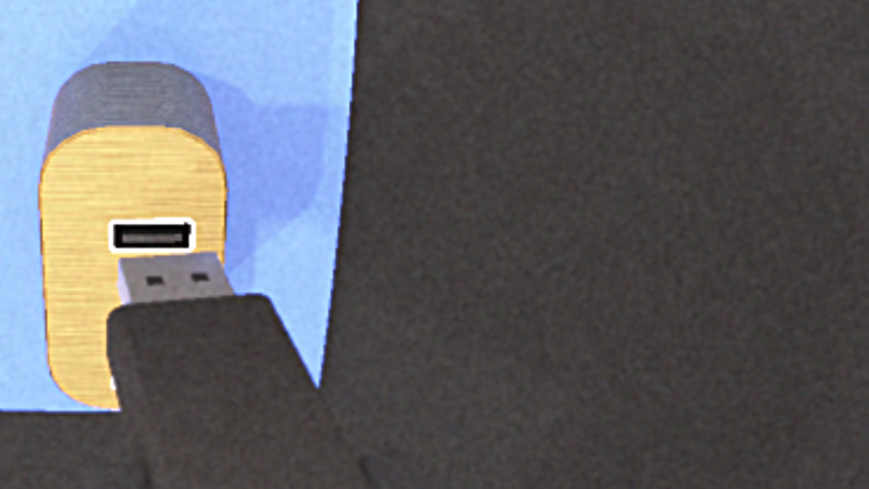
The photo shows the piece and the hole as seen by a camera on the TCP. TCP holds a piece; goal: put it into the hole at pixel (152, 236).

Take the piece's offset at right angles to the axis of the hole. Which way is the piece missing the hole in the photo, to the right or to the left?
It's missing it to the right.
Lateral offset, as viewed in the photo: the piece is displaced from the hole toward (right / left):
Right
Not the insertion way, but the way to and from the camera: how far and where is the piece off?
15.9 mm too close to the camera
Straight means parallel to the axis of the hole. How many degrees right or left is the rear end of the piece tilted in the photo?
10° right.
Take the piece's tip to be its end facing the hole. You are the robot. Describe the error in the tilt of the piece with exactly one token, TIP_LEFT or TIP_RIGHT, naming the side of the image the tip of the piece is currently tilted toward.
TIP_LEFT
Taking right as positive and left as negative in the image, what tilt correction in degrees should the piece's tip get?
10°
